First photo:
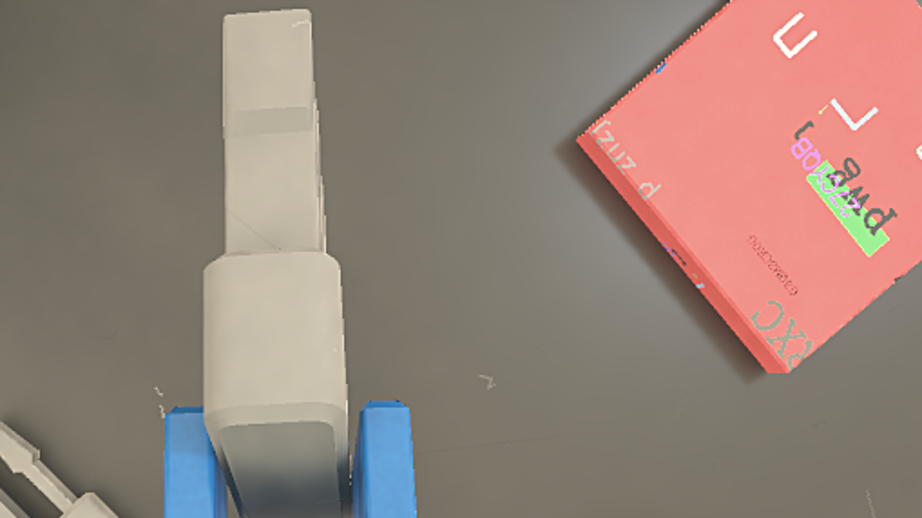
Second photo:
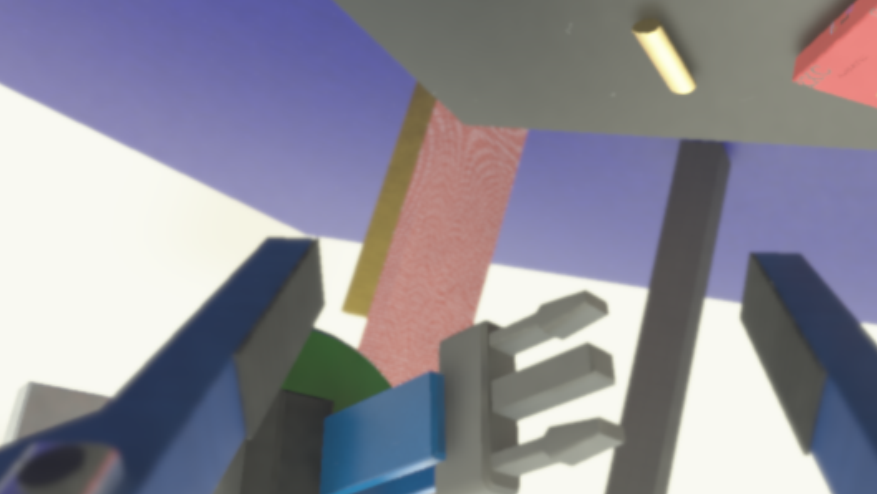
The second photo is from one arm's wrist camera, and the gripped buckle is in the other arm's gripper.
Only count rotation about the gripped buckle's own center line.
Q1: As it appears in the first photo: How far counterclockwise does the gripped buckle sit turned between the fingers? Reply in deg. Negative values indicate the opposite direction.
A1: 3.7
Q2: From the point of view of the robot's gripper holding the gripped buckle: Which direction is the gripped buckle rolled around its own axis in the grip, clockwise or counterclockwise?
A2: Counterclockwise
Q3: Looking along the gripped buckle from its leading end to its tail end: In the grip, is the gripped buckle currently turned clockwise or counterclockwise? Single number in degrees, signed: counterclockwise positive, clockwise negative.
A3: -3.7
